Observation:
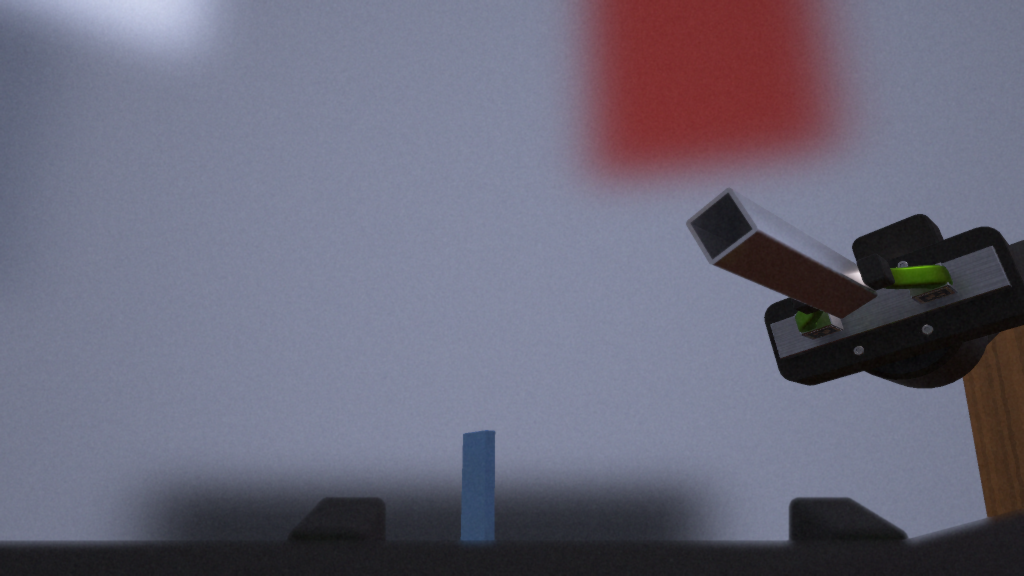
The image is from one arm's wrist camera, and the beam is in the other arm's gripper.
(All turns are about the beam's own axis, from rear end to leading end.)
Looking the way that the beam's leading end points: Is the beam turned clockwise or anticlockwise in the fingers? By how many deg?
clockwise, 15°

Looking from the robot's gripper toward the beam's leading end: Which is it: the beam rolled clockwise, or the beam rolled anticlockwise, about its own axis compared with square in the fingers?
clockwise

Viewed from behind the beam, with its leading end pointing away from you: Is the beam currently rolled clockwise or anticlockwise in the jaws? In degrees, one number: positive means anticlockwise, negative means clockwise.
-15

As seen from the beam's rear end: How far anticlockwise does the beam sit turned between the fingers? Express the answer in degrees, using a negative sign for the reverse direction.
-15
